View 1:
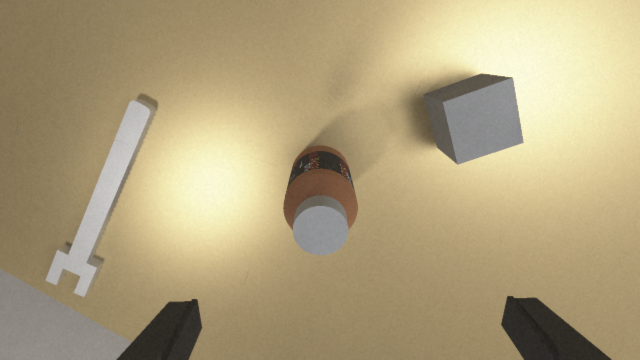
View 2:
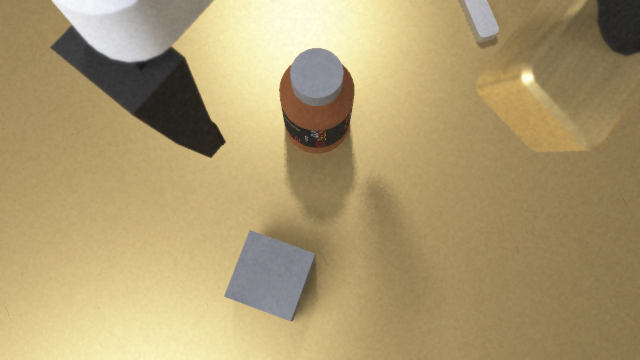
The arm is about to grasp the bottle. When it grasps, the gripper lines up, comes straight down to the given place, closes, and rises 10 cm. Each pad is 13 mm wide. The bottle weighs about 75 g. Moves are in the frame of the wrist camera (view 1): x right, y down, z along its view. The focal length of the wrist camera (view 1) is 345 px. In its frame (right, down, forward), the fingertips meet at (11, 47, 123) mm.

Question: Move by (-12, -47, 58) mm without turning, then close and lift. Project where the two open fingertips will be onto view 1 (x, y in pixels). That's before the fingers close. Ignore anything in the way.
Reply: (215, 180) and (421, 177)

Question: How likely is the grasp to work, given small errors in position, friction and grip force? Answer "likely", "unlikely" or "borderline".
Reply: unlikely

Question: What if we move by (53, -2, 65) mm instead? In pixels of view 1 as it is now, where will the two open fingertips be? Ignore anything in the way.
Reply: (339, 262) and (537, 260)

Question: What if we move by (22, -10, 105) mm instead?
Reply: (289, 235) and (452, 234)

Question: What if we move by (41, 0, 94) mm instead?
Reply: (317, 255) and (489, 253)

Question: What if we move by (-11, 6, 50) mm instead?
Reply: (213, 287) and (428, 284)

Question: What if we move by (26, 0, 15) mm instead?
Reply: (277, 298) and (547, 295)
